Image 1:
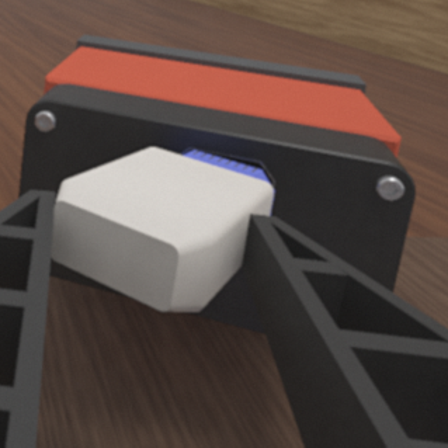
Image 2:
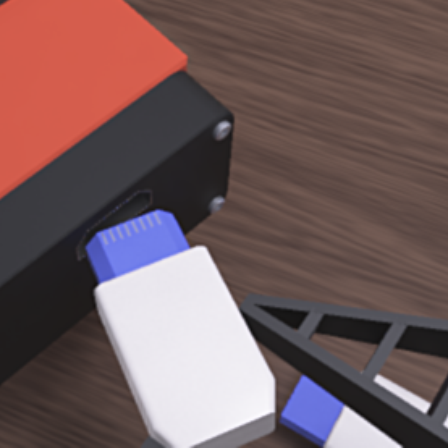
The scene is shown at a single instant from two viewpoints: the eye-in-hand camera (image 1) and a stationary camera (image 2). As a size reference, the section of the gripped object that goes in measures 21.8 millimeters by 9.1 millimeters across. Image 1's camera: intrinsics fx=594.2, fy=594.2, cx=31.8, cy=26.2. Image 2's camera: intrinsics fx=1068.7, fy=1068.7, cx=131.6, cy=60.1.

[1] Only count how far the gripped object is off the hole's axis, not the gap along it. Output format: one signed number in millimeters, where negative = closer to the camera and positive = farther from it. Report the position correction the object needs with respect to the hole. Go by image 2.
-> 1
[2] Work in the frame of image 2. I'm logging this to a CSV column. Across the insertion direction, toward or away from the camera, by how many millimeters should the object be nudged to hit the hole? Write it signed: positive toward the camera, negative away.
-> -1
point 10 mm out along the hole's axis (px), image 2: (142, 249)
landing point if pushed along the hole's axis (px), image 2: (115, 217)
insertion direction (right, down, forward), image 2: [-0.65, -0.59, 0.47]
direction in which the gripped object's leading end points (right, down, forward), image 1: [0.58, 0.01, 0.81]
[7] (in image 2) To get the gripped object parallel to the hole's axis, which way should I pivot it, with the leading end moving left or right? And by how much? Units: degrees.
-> left, 16.2 degrees
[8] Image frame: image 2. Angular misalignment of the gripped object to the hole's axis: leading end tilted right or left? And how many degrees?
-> right, 16.2 degrees
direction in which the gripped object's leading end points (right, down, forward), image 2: [-0.36, -0.67, 0.65]
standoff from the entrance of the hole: 5 mm
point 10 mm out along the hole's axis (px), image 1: (221, 193)
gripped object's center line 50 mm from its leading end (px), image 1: (122, 243)
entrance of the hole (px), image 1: (221, 175)
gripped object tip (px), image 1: (224, 179)
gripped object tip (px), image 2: (129, 231)
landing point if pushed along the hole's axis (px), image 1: (223, 170)
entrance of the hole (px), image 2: (114, 221)
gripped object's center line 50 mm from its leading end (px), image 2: (218, 421)
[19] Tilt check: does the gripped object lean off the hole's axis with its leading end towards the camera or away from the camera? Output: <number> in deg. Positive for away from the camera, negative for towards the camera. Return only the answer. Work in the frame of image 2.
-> 12.2
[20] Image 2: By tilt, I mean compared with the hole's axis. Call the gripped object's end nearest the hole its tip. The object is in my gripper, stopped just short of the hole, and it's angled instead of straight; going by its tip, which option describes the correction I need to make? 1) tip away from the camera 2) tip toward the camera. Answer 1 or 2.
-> 2
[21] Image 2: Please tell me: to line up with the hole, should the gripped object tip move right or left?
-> left
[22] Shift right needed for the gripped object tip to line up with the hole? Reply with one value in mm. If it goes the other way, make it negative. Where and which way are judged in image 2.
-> -1
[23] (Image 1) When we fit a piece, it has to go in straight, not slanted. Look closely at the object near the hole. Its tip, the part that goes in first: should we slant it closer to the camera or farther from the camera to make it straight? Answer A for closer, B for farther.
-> A
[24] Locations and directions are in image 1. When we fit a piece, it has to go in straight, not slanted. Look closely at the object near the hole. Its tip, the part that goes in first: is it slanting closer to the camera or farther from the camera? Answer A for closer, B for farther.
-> B
